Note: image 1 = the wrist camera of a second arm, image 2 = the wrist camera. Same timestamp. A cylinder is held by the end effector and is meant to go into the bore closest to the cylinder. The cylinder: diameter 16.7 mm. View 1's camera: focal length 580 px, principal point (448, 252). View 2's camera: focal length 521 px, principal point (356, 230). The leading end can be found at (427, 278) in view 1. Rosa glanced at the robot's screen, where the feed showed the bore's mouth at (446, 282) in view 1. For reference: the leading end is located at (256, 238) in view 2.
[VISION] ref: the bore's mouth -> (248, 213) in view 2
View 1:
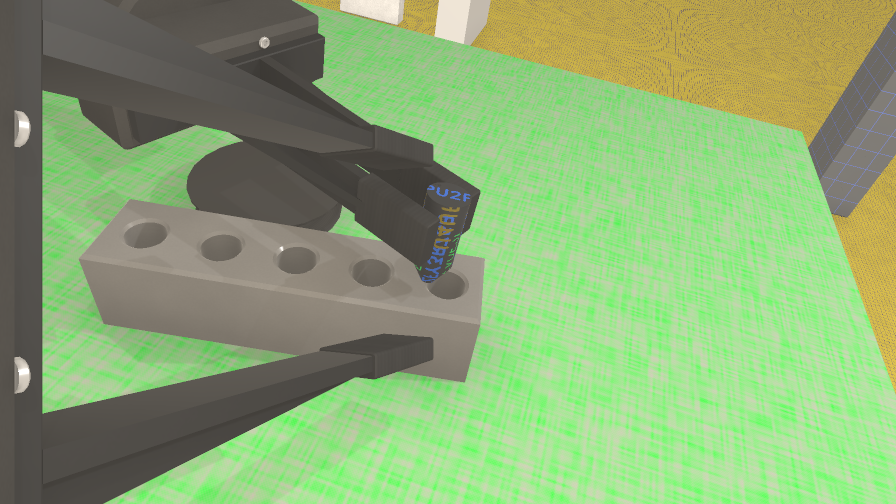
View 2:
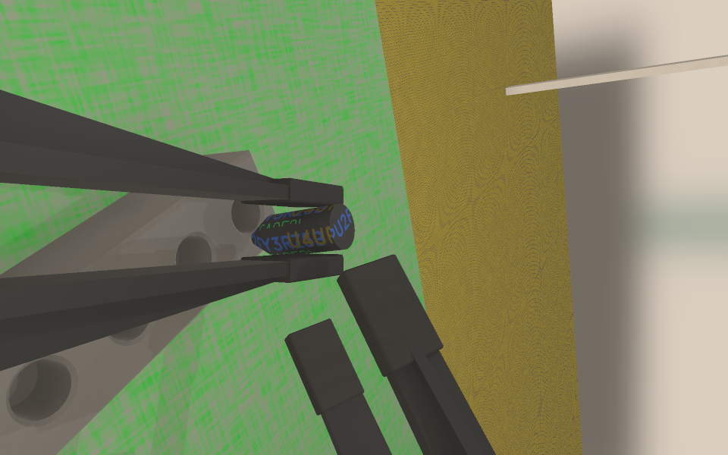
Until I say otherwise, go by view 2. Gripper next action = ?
Swing the cylinder's back end 6 deg down in the image, pivoting on its leading end. Move the cylinder 10.2 mm up in the image and 3.5 mm farther from the camera. Then guide it straight in.
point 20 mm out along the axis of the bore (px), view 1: (453, 248)
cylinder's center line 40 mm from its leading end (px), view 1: (448, 197)
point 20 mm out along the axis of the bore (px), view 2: (286, 212)
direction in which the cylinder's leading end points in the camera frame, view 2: [-0.85, 0.11, 0.51]
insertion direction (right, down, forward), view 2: [-0.85, 0.00, 0.52]
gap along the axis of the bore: 7.4 mm
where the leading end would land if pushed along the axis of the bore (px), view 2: (242, 238)
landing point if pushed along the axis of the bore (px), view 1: (425, 290)
